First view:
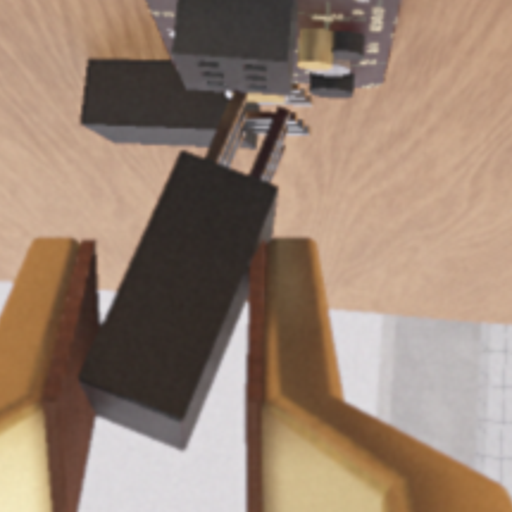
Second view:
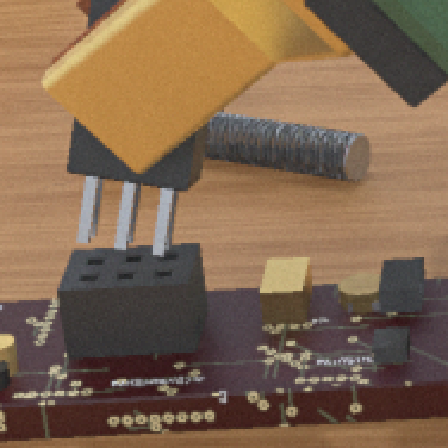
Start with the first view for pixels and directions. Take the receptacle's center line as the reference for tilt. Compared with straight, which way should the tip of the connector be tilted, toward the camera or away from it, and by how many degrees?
Toward the camera, 12°

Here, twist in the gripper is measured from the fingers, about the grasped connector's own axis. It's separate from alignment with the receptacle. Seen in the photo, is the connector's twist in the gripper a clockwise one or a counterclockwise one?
It's a clockwise twist.

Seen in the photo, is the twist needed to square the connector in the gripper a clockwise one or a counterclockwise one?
It's a counterclockwise twist.

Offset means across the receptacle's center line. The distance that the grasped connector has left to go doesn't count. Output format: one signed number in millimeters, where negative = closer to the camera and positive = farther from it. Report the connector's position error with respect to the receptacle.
-0.7

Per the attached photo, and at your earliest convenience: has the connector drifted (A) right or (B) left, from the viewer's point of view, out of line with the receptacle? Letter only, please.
A

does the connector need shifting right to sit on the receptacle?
no

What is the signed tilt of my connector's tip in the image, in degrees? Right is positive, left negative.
17°
